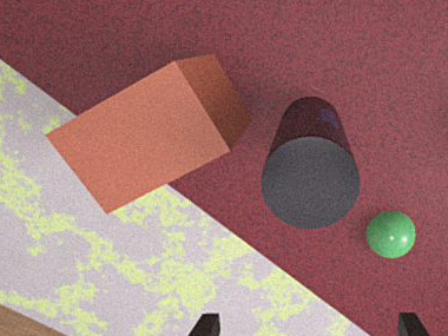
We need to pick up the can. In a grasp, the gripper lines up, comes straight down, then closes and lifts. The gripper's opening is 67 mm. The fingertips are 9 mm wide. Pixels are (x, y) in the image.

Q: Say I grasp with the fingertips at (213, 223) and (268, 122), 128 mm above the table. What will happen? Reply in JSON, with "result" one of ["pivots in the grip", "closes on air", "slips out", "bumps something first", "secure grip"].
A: {"result": "closes on air"}
